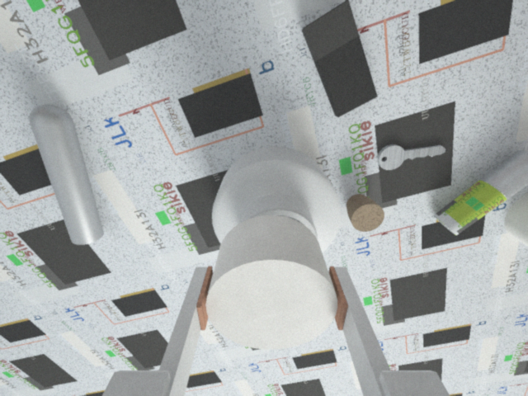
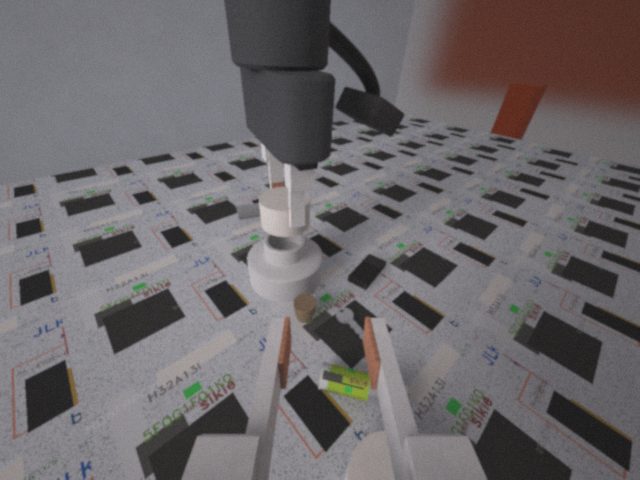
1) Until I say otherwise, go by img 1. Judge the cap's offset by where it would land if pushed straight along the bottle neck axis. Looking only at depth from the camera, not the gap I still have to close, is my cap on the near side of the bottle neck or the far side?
It's on the near side.
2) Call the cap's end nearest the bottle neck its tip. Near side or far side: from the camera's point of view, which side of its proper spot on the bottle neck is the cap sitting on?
Near side
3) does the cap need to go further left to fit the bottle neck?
no
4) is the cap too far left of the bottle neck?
yes
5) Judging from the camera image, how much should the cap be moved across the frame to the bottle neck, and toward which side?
5 mm toward the right
